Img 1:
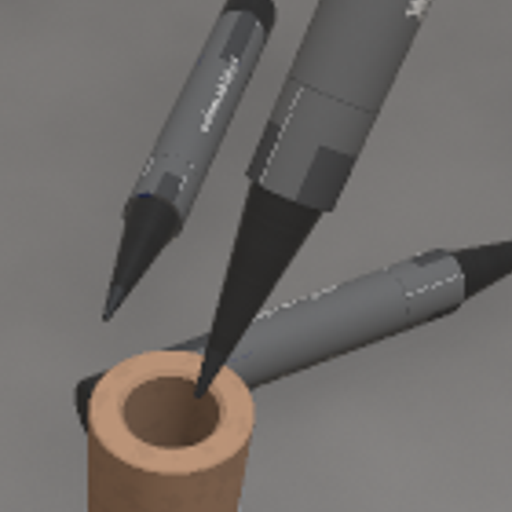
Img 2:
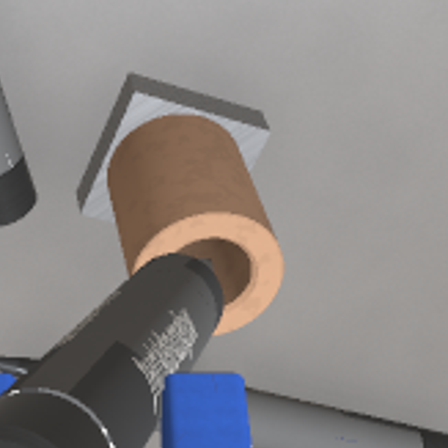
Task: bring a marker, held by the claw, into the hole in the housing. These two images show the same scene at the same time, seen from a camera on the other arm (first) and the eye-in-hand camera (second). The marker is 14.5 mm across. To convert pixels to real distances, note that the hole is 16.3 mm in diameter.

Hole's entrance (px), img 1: (171,408)
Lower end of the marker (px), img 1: (197,396)
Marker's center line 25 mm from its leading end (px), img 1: (262,252)
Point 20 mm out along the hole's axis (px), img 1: (180,316)
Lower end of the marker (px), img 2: (208,261)
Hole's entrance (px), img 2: (208,278)
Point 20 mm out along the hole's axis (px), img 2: (231,350)
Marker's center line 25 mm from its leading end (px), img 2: (185,288)
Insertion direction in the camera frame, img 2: [-0.11, -0.53, 0.84]
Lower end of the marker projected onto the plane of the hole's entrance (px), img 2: (206,258)
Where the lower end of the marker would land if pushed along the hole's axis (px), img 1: (196,401)
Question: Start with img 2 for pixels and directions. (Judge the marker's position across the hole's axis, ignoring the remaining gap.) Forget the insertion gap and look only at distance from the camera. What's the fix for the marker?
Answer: Move it away from the camera.
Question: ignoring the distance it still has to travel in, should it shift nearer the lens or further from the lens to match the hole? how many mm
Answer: further from the lens, 4.5 mm
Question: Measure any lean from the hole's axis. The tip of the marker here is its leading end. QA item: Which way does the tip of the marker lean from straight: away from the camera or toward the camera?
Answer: The tip leans 31° away from the camera.
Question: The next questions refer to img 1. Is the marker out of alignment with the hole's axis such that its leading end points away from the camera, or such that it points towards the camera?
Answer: Towards
